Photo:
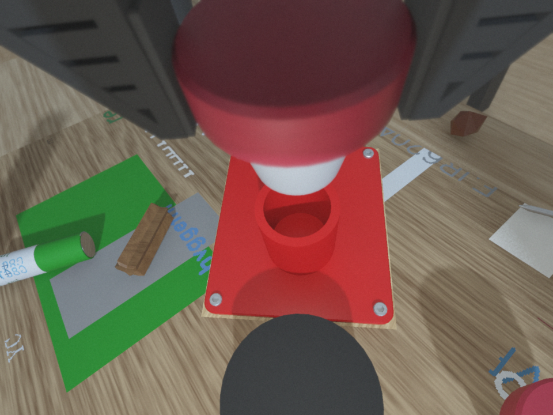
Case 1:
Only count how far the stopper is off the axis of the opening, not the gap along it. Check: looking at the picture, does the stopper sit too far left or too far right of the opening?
Too far right
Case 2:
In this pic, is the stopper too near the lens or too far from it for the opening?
Too near
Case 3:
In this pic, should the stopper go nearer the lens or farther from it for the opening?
Farther
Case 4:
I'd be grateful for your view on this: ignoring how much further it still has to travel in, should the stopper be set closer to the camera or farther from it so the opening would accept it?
farther
